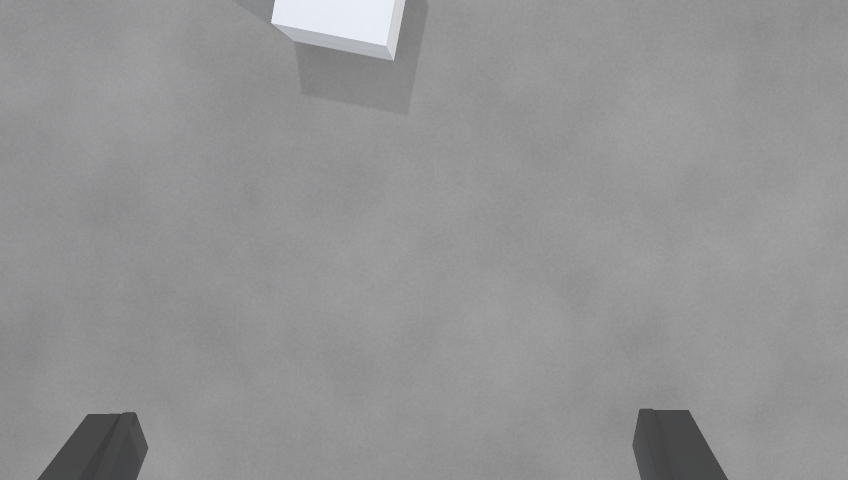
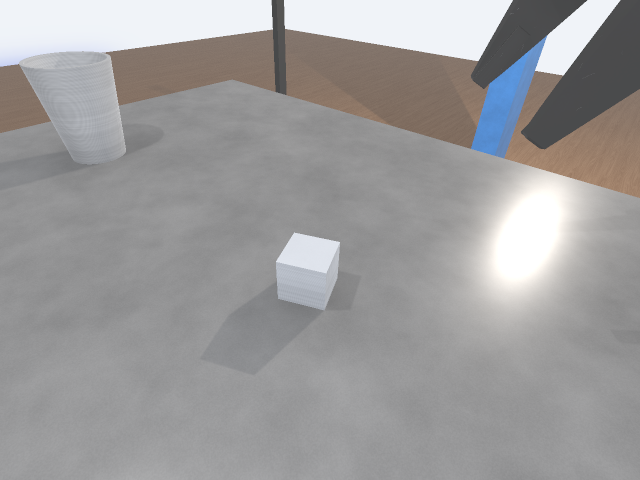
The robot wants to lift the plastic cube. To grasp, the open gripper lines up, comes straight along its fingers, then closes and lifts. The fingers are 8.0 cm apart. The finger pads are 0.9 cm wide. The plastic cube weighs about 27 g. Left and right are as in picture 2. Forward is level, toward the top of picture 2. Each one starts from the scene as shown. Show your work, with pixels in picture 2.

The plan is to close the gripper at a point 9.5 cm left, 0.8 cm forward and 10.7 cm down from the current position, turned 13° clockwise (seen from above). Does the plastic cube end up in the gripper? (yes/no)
Open fingertips: [283, 298] and [324, 226]
Their height above the table: 1.2 cm
Way in: clear.
The fingers overlap it by 2.5 cm from their tips.
Width at the pads: 3.0 cm
Once gripped, the pads press on it head-on.
Weight: about 27 g
Center of mass: [308, 270]
The pads can hold that.
Answer: yes

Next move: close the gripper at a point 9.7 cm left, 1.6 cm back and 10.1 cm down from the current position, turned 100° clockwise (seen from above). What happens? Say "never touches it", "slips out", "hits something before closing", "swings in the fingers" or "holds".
Open fingertips: [242, 263] and [365, 289]
Their height above the table: 1.8 cm
Way in: clear.
The fingers overlap it by 1.5 cm from their tips.
Width at the pads: 3.0 cm
Once gripped, the pads press on it head-on.
Weight: about 27 g
Center of mass: [308, 270]
The pads can hold that.
Answer: holds

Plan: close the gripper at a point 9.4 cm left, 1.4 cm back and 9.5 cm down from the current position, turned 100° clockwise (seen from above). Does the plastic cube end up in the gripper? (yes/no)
Open fingertips: [246, 253] and [371, 279]
Their height above the table: 2.4 cm
Way in: clear.
The fingers overlap it by 1.1 cm from their tips.
Width at the pads: 3.0 cm
Once gripped, the pads press on it head-on.
Weight: about 27 g
Center of mass: [308, 270]
The pads can hold that.
Answer: yes

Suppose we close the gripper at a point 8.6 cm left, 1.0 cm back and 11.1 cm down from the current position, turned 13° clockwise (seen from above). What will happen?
Open fingertips: [297, 327] and [336, 245]
Their height above the table: 0.7 cm
Way in: clear.
The fingers overlap it by 2.5 cm from their tips.
Width at the pads: 3.0 cm
Once gripped, the pads press on it head-on.
Weight: about 27 g
Center of mass: [308, 270]
The pads can hold that.
Answer: It's held firmly, and lifts cleanly.

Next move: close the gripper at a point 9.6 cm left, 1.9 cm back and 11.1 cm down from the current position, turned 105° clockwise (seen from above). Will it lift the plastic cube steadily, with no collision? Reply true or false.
Open fingertips: [246, 274] and [365, 307]
Their height above the table: 0.8 cm
Way in: clear.
The fingers overlap it by 1.9 cm from their tips.
Width at the pads: 3.1 cm
Once gripped, the pads press on it head-on.
Weight: about 27 g
Center of mass: [308, 270]
The pads can hold that.
Answer: true

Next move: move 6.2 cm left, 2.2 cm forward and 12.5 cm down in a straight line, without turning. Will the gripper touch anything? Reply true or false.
Path of the gripper's tip: [498, 106] to [351, 264]
Height above the table: 11.9 cm to -0.6 cm
After 13.2 cm, a finger hits the table at [362, 302].
Answer: true

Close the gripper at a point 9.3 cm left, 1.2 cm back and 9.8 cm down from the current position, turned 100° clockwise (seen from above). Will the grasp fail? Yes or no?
Open fingertips: [249, 255] and [372, 280]
Their height above the table: 2.1 cm
Way in: clear.
The fingers overlap it by 1.5 cm from their tips.
Width at the pads: 3.0 cm
Once gripped, the pads press on it head-on.
Weight: about 27 g
Center of mass: [308, 270]
The pads can hold that.
Answer: No
